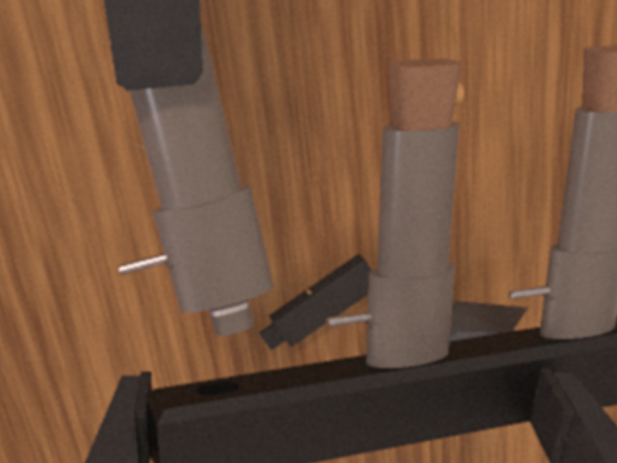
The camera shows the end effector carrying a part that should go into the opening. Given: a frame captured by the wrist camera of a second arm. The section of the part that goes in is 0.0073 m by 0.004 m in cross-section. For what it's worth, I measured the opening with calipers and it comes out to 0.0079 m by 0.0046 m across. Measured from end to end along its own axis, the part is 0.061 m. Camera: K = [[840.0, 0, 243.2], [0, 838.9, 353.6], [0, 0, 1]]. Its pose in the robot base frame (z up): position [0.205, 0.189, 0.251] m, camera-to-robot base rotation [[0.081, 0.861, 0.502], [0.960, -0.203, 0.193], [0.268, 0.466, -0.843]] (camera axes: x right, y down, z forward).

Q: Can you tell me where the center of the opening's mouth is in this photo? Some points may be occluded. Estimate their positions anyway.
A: (217, 388)
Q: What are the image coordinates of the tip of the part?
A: (235, 329)
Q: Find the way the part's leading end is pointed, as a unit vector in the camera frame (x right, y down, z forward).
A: [0.23, 0.90, 0.37]
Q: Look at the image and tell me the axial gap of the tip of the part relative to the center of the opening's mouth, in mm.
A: 11.4 mm
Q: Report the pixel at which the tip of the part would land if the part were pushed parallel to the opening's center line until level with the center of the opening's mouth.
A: (237, 385)
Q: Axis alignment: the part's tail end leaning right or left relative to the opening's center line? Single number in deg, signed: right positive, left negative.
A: -11
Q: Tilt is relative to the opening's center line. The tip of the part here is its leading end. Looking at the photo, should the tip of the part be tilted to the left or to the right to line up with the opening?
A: To the left.
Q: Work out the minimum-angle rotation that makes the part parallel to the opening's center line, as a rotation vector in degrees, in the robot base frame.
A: [1, 6, -10]
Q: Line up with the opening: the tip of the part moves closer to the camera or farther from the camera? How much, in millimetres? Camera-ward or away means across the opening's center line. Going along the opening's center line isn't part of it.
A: closer, 1.0 mm
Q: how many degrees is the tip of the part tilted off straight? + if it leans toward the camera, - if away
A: +4°
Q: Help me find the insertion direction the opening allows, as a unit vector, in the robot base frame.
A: [1.00, -0.07, 0.06]
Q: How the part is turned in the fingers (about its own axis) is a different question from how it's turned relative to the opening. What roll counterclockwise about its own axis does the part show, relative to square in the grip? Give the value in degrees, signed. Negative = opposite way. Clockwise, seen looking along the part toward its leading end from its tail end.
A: 1
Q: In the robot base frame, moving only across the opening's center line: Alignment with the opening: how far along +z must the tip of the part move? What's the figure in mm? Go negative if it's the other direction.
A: 0.1
